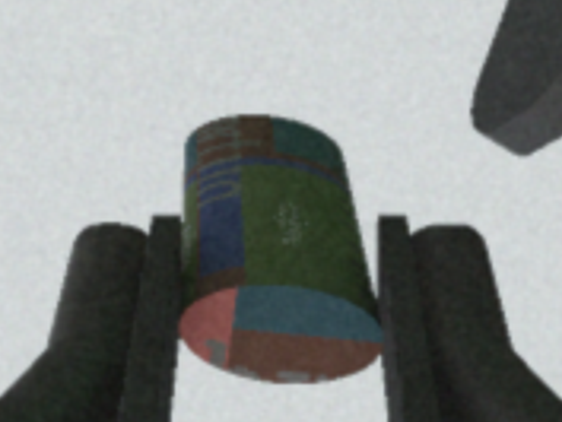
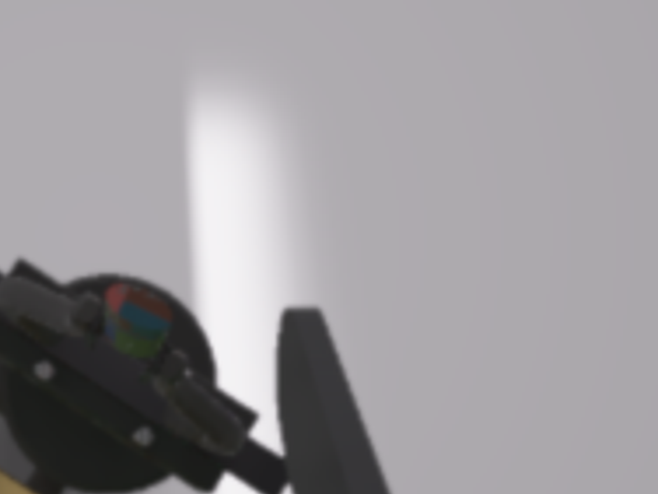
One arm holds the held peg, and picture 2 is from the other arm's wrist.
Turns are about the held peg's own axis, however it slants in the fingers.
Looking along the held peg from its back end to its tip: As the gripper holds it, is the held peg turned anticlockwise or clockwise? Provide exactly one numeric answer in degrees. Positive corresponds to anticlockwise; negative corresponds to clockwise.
-7.1

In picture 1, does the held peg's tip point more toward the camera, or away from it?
Away
